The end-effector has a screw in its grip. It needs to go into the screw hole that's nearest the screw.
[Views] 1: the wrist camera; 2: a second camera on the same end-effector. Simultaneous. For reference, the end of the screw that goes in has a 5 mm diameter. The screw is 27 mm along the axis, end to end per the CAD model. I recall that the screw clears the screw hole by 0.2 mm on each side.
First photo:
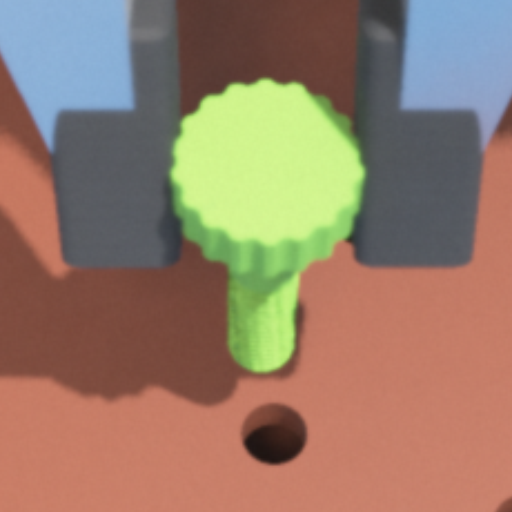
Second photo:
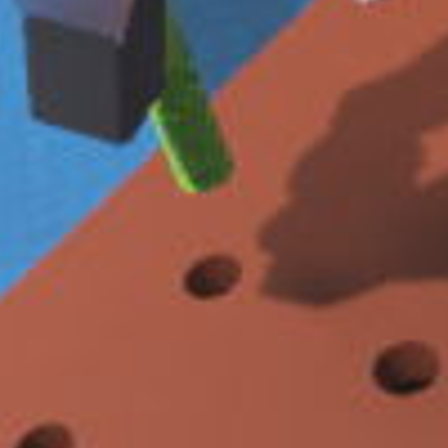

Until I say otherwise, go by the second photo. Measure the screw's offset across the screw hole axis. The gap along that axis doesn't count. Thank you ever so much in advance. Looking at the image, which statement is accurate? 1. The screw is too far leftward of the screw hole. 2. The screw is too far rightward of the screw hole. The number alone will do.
2
